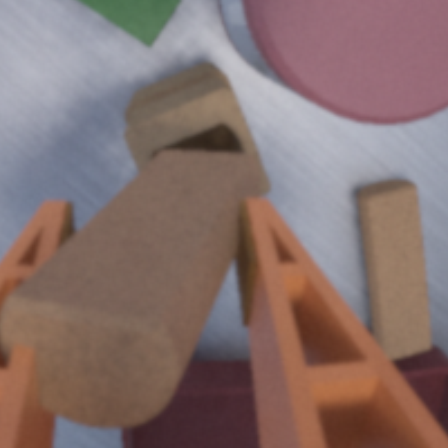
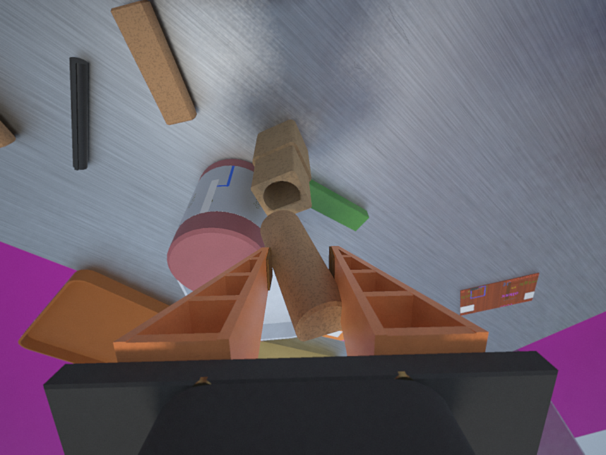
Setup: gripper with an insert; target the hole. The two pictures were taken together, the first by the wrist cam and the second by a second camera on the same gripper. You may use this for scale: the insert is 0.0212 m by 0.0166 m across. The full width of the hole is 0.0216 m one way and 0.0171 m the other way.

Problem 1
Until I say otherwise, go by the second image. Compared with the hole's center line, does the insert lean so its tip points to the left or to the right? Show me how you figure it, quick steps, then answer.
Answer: Tip at [280, 227]
50 mm back along its center line: [312, 296]
If it were straight, that would be at [278, 309]
The difference has a component of 33.6 px to the right
At about 2.61 px/mm, that's 33.6 / 2.61 = 12.9 mm
Its tail end leans asin(12.9 / 50) = 15° that way, so its tip points to the left
Final answer: left
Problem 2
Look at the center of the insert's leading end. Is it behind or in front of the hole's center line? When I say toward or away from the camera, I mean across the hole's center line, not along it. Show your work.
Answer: The second image: tip at [280, 227], hole at [282, 197]
The first image: tip at [207, 180], hole at [198, 162]
Let g be the gap along the axis, d the offset away from the second image's camera, and s the offset to the right in the second image
s ≈ -0.7 mm
In the second image it looks 14.9 mm out along the axis: 0.55 g + 0.83 d = 14.9
In the first image it looks 3.8 mm out along the axis: 0.21 g - 0.94 d - 0.27 s = 3.8
Solving: g = 24.6 mm, d = 1.7 mm
Final answer: behind
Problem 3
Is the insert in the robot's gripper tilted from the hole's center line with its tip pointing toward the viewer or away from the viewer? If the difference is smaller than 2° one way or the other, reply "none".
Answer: away
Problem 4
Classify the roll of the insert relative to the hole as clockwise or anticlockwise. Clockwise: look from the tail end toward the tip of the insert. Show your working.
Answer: Across its tip, its midline runs from [262, 230] to [297, 223]
Matched to the hole, that would run from [264, 236] to [296, 218]
So it's rolled about 22° clockwise
Final answer: clockwise
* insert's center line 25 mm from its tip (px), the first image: [174, 228]
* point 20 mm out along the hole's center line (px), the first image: [202, 182]
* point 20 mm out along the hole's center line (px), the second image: [281, 219]
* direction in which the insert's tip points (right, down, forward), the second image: [-0.31, -0.53, 0.79]
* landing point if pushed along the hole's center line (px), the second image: [280, 200]
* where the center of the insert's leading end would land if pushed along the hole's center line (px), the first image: [201, 155]
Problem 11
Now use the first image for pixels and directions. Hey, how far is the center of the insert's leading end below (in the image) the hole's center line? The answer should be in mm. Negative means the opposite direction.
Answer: -1.6
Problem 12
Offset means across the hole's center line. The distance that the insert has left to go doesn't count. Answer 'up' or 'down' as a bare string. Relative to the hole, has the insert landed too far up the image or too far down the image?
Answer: up
